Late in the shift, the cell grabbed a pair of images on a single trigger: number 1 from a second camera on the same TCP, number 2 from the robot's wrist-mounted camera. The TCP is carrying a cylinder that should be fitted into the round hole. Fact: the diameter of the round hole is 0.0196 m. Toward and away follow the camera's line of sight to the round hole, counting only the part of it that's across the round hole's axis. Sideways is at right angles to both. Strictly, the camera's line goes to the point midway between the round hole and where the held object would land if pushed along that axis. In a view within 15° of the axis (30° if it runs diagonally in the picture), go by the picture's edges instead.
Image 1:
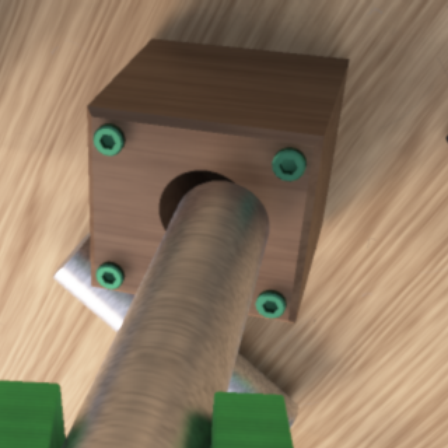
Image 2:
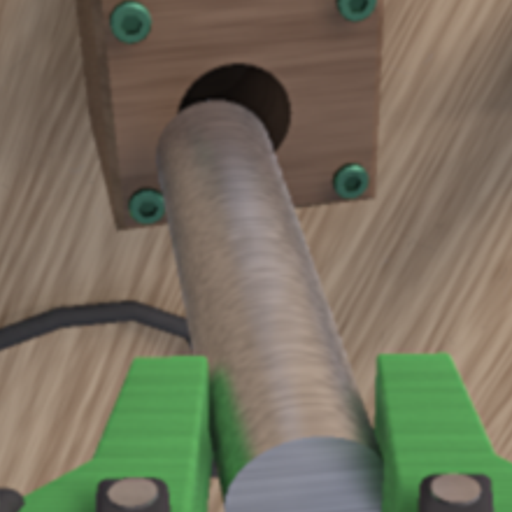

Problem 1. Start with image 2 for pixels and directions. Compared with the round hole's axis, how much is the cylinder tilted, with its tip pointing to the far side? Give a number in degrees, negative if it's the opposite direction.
-1
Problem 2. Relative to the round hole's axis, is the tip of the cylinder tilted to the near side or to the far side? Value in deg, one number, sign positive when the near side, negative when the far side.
1
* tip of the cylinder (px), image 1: x=221, y=225
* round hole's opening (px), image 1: x=204, y=214
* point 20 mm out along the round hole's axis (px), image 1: x=179, y=263
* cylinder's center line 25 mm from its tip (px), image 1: x=197, y=290
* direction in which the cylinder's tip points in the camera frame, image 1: [0.26, -0.55, 0.80]
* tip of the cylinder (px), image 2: x=213, y=154
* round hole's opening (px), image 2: x=234, y=119
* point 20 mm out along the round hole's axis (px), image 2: x=260, y=174
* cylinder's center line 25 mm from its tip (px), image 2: x=236, y=236
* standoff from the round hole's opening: 7.3 mm
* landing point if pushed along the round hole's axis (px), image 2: x=205, y=134
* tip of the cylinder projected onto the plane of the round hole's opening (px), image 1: x=229, y=208
